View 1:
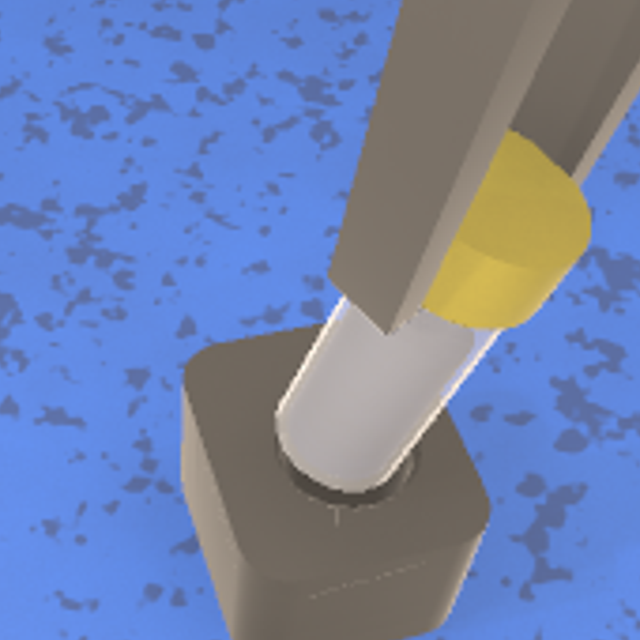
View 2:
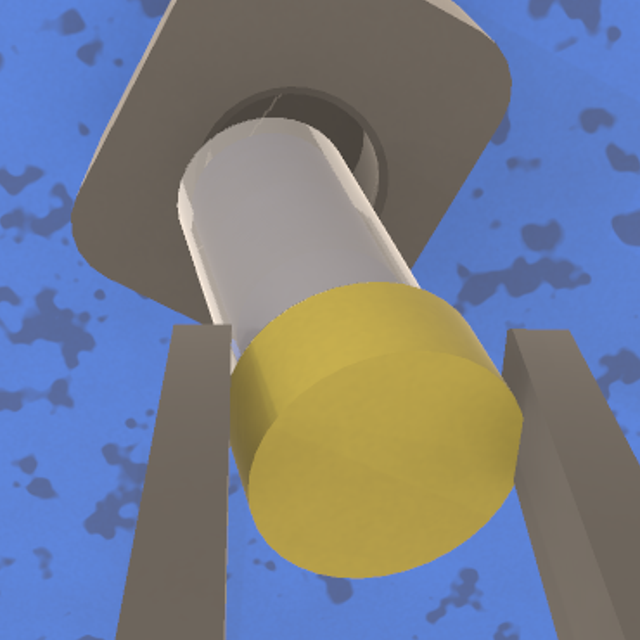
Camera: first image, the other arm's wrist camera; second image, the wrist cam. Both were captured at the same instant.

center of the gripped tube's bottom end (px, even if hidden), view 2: (261, 193)
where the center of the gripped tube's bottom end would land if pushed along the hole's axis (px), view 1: (330, 460)
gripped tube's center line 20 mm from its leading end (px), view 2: (305, 287)
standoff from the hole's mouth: 5 mm

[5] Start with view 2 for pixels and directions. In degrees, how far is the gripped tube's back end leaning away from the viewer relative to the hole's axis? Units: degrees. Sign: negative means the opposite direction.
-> 12

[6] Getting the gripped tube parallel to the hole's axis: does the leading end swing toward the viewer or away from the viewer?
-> away

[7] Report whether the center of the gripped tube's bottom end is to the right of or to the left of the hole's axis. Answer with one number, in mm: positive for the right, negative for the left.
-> -3
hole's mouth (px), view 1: (347, 448)
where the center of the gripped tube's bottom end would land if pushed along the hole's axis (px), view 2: (261, 180)
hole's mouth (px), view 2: (291, 182)

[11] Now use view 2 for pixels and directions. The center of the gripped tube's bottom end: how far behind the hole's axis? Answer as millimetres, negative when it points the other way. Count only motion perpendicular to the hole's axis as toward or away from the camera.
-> 0
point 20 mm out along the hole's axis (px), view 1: (366, 359)
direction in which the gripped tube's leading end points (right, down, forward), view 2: [-0.22, -0.50, 0.84]
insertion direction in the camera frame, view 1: [-0.01, 0.49, 0.87]

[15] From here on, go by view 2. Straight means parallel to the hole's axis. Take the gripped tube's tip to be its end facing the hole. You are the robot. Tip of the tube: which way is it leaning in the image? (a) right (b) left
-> b

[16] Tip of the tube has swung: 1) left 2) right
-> 1
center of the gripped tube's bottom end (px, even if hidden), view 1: (334, 440)

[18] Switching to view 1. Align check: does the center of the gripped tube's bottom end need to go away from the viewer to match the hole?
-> yes

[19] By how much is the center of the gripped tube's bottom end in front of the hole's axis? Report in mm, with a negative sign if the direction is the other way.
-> 3
